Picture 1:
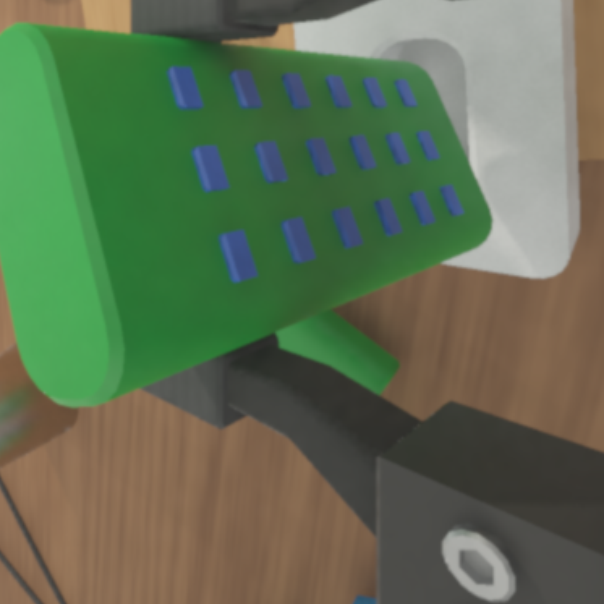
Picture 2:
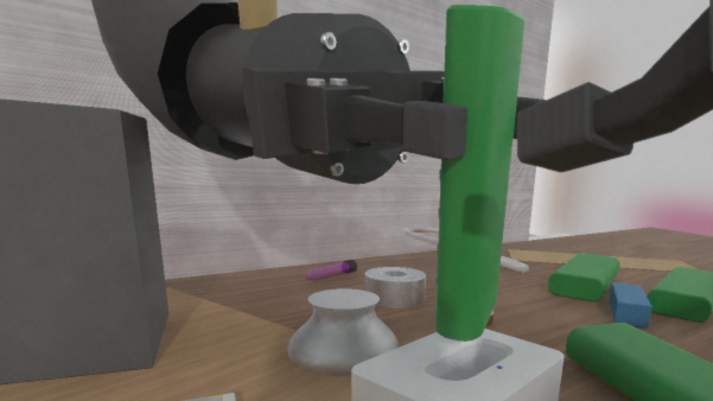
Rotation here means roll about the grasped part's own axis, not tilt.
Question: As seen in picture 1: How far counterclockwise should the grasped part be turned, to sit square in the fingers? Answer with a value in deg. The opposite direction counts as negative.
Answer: -22
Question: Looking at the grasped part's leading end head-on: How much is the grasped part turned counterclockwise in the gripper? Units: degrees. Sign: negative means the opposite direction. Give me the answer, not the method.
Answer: -22
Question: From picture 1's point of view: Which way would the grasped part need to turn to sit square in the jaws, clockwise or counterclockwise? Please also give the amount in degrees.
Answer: clockwise, 22°
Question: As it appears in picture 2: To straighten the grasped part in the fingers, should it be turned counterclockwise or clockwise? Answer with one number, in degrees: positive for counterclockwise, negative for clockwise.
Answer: -22
